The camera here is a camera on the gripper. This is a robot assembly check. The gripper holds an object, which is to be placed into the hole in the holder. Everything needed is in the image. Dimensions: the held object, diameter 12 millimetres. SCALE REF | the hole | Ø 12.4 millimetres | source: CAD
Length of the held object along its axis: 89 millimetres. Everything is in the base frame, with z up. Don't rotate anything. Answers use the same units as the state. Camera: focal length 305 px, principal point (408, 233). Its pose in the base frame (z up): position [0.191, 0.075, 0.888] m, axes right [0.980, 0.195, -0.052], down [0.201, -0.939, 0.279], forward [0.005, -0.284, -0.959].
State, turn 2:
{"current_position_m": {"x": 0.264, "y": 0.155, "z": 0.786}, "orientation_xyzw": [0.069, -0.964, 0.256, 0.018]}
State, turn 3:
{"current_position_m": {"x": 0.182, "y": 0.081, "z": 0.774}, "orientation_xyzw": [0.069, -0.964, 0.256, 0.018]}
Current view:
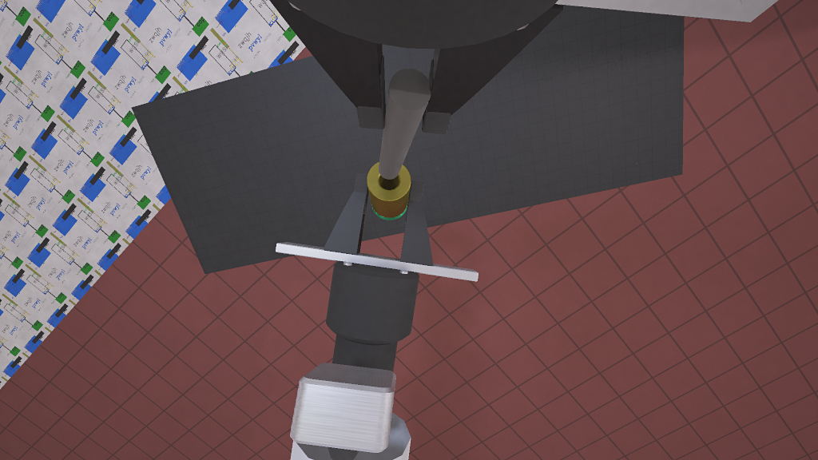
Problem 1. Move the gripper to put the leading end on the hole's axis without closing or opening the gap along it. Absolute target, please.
{"x": 0.182, "y": 0.079, "z": 0.775}
